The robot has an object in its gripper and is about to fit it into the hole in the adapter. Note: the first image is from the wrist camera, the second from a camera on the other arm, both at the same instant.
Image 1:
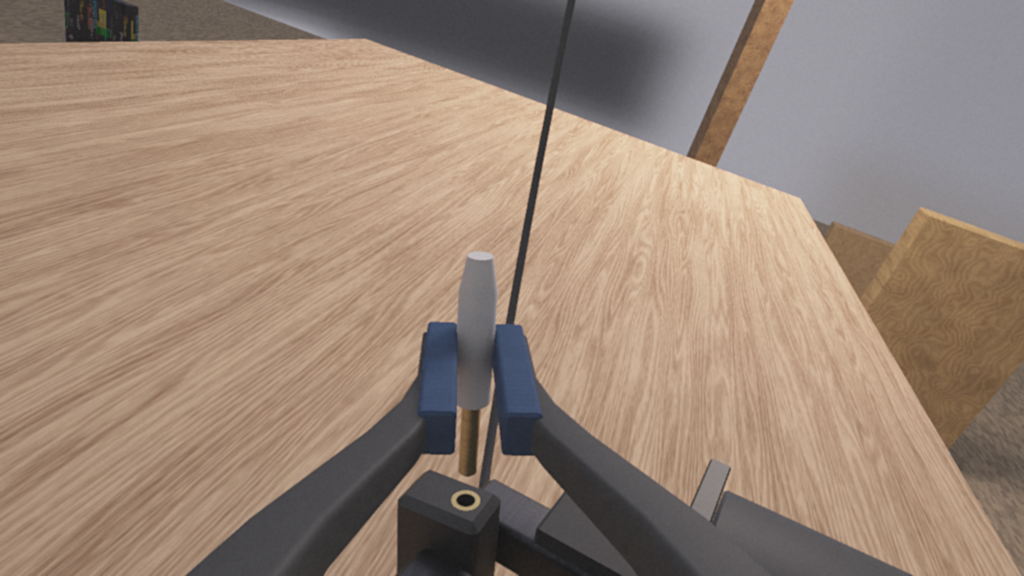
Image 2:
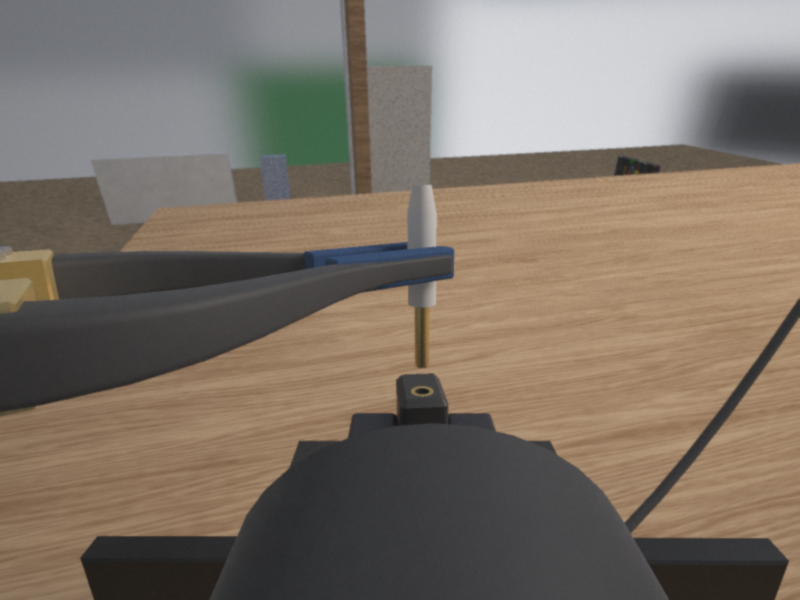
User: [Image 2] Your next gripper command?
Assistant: It's lined up and straight, so guide it straight in.
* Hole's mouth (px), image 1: (465, 500)
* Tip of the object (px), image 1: (467, 472)
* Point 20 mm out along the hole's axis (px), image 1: (470, 422)
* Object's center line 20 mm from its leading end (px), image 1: (472, 391)
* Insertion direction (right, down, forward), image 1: [-0.08, 0.93, 0.36]
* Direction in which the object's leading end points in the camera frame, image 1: [-0.08, 0.93, 0.36]
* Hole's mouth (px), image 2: (422, 391)
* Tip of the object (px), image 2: (421, 366)
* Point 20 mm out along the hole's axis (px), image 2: (422, 323)
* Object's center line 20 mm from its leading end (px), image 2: (421, 296)
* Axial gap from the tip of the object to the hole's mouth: 7.5 mm
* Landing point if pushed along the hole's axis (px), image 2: (422, 391)
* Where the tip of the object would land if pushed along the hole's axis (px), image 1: (465, 500)
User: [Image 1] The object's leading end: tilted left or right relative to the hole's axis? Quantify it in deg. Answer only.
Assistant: 0°
